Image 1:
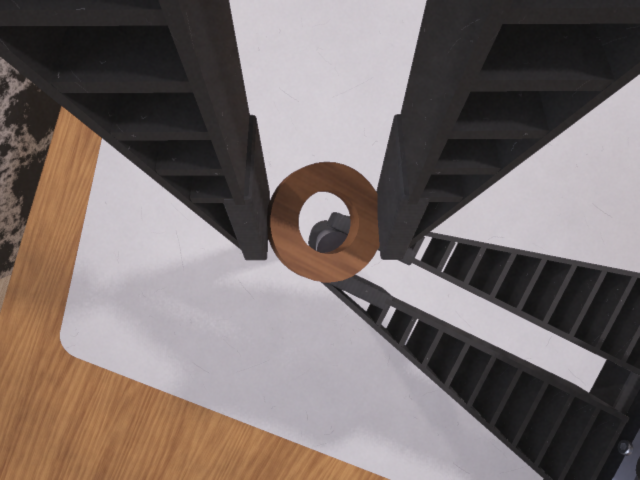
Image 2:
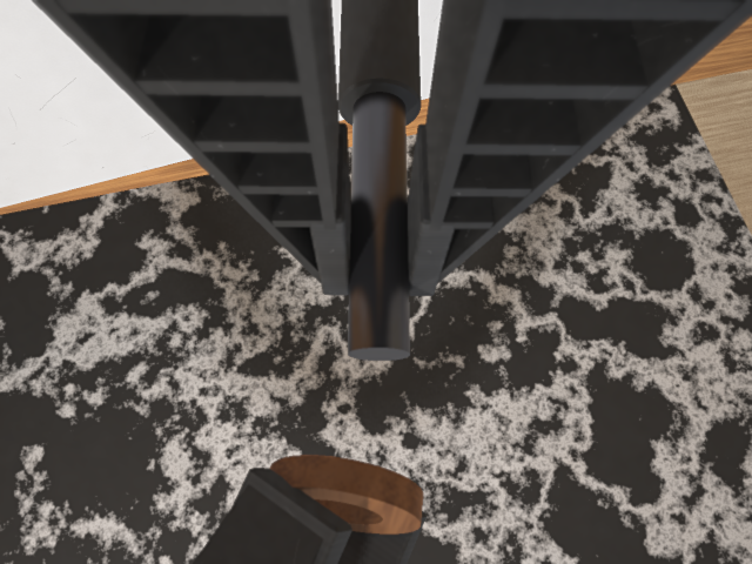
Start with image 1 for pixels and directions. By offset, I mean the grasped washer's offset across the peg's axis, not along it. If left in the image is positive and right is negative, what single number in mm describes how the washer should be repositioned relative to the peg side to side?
-4.4 mm
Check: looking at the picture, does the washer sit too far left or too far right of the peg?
Too far left
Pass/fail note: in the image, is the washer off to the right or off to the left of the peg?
Off to the left
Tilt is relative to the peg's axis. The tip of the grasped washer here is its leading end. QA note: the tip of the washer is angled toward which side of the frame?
Left
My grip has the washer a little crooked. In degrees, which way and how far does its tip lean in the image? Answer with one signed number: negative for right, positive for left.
18°
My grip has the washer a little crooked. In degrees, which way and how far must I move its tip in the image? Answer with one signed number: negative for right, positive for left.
-18°
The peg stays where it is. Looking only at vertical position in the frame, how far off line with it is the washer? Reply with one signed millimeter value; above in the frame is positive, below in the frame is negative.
+8.5 mm
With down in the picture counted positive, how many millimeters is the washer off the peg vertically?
-8.5 mm
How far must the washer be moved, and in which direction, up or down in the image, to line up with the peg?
8.5 mm down
